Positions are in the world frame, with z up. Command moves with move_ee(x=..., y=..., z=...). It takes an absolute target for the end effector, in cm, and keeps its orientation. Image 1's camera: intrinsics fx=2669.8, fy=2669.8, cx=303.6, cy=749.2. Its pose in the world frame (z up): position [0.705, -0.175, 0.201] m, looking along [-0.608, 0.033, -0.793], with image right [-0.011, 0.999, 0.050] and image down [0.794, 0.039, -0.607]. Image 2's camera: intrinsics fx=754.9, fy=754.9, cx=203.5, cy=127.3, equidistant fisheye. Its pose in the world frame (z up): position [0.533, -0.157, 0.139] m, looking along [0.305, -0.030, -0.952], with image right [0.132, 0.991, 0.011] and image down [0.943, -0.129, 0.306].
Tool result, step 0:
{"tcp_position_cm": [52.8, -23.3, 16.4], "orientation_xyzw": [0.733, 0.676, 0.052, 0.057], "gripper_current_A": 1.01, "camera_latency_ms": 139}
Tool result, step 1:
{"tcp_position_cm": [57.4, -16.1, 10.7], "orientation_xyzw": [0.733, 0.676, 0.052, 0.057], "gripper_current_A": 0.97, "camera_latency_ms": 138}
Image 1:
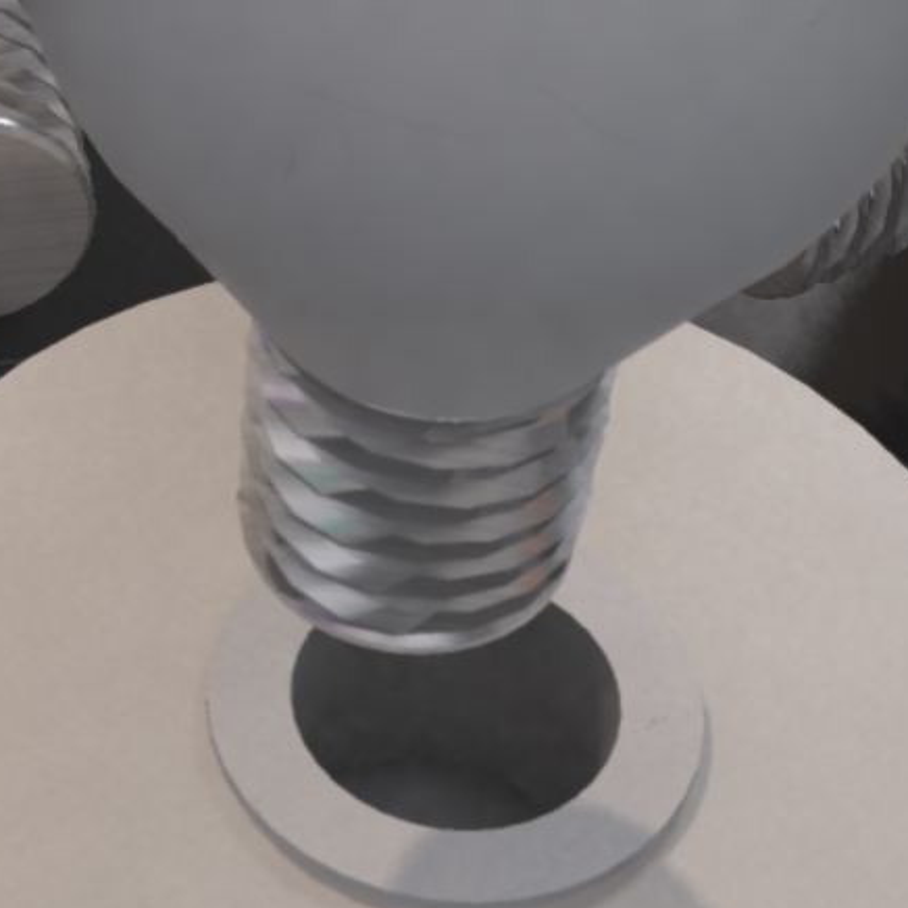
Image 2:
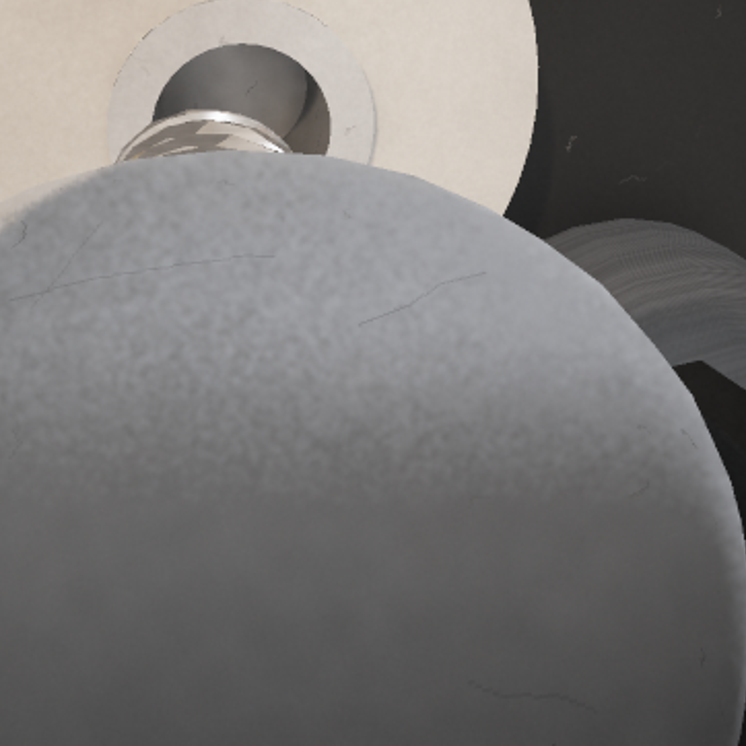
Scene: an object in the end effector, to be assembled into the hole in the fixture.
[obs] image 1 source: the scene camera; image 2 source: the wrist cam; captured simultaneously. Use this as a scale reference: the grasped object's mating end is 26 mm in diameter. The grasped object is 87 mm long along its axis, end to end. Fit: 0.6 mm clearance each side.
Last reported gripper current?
0.97 A

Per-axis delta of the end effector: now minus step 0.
[4.6, 7.2, -5.7]
